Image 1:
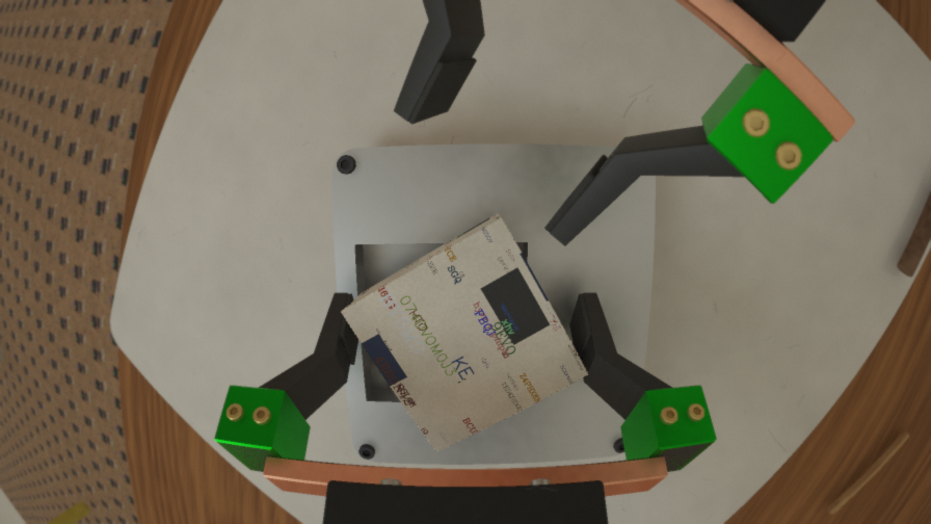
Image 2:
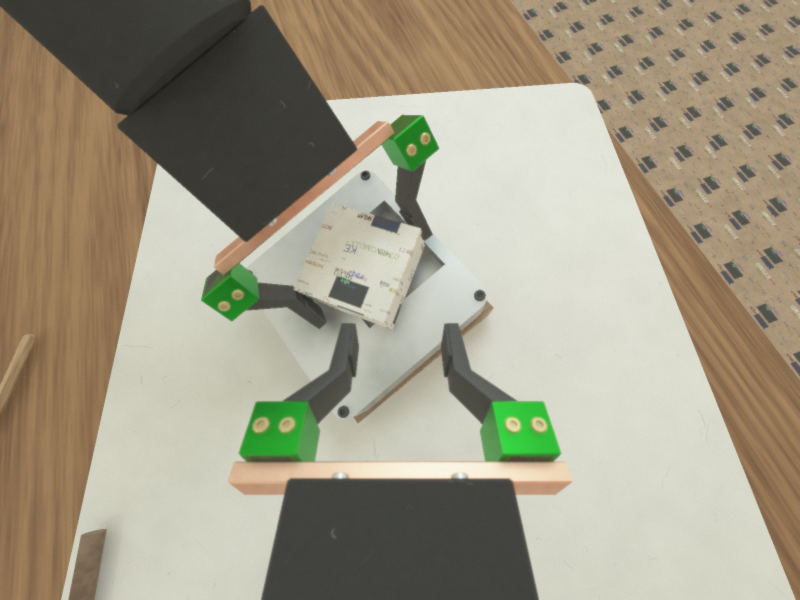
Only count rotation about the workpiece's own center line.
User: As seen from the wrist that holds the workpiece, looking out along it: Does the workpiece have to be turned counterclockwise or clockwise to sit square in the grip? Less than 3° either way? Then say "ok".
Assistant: clockwise
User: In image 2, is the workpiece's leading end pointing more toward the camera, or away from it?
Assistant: away
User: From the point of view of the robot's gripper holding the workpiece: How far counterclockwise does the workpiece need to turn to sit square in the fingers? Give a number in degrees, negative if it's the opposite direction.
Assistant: -30
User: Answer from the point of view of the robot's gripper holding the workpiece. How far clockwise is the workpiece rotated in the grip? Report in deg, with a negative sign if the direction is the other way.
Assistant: -30
